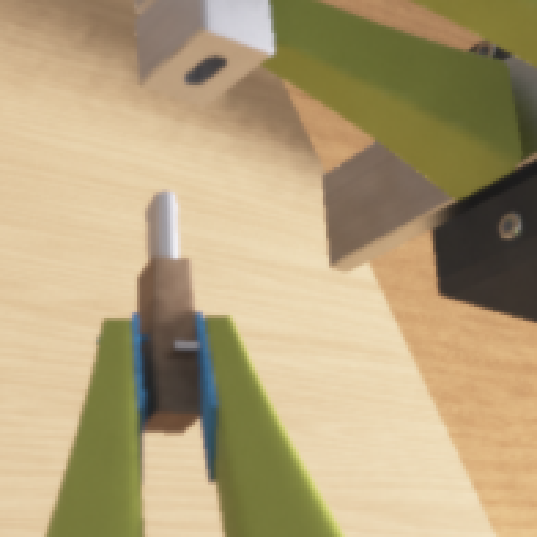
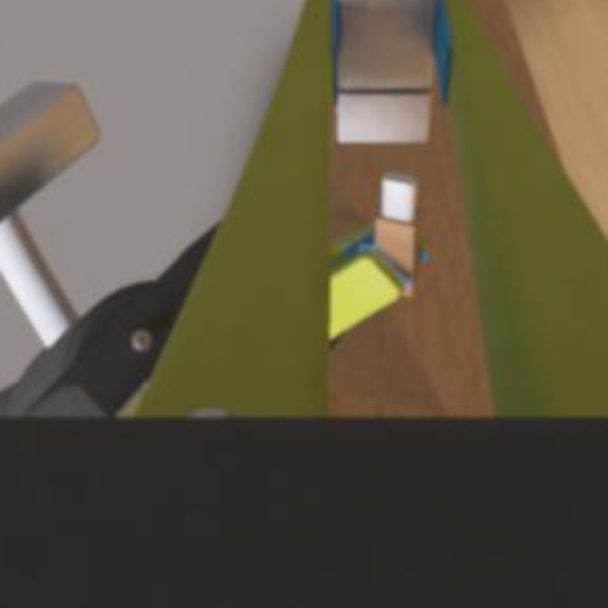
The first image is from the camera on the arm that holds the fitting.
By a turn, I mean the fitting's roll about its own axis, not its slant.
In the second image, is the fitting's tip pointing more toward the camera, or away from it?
toward
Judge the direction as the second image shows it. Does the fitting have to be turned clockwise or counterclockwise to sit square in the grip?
clockwise
